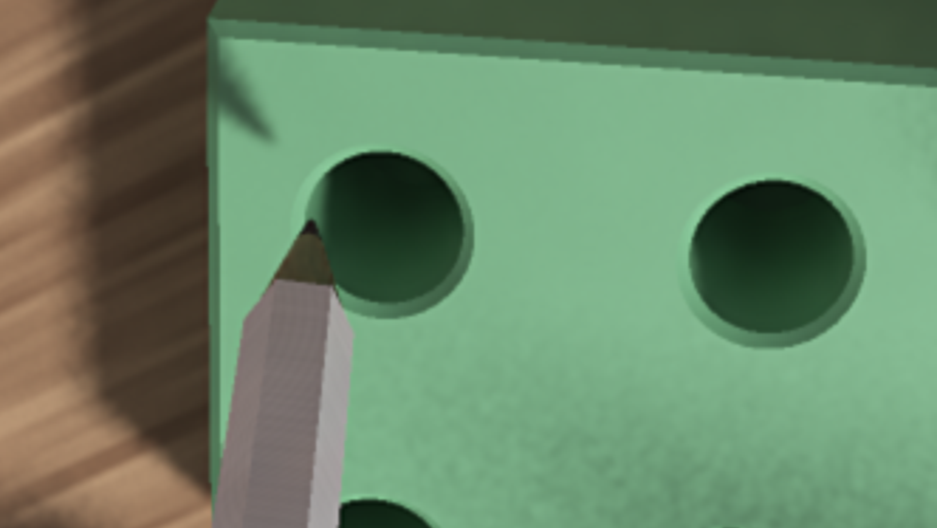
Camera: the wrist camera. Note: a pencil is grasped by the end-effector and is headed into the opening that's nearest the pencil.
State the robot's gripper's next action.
Swing the pencil's back end 7° to the left and 2° toward the viewer, pivoting on its leading end. Shift the pencil 5.5 mm to the right. Then guide it straight in.
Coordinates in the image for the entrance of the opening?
(382, 232)
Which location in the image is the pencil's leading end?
(310, 223)
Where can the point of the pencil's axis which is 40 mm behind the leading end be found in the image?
(277, 502)
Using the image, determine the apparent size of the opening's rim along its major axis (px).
162 px
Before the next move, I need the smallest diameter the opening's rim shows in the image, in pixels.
150 px
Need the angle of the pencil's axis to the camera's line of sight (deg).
26°
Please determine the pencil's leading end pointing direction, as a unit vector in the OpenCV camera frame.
[0.04, -0.62, 0.79]
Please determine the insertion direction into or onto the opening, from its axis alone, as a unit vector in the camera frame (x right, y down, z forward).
[0.13, -0.55, 0.83]
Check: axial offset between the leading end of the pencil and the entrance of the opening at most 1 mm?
no
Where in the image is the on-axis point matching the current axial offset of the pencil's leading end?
(370, 267)
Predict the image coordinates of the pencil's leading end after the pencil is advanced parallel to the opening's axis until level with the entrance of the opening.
(324, 189)
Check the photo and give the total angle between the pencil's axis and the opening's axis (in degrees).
7°
